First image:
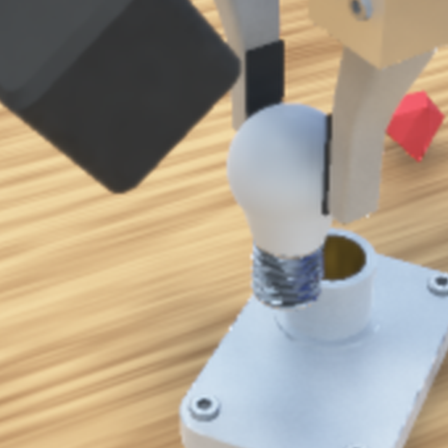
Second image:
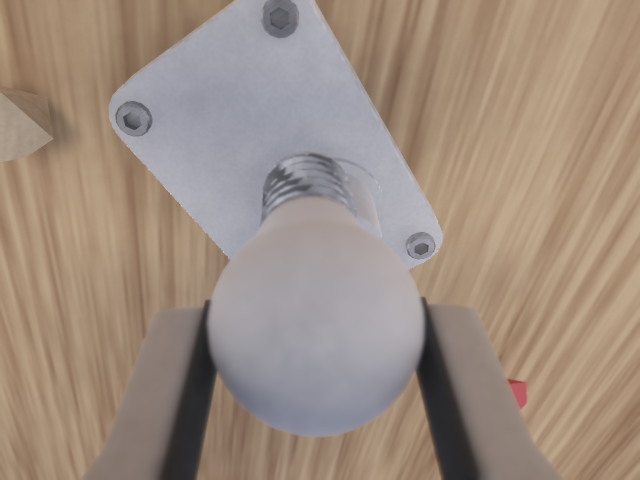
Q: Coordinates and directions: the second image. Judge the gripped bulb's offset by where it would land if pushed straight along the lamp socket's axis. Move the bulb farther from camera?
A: Yes

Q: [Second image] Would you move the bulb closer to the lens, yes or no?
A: No

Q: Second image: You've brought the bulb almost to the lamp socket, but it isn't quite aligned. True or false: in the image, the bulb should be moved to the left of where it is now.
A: False

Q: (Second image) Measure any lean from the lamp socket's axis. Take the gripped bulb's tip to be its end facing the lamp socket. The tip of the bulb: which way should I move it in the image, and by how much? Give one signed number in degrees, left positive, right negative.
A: -2°

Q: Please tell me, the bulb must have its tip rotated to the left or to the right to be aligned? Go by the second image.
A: To the right.

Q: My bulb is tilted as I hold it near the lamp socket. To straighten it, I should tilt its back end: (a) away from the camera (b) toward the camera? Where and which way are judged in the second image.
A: b

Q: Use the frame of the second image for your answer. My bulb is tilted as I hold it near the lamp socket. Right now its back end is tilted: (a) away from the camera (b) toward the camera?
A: a
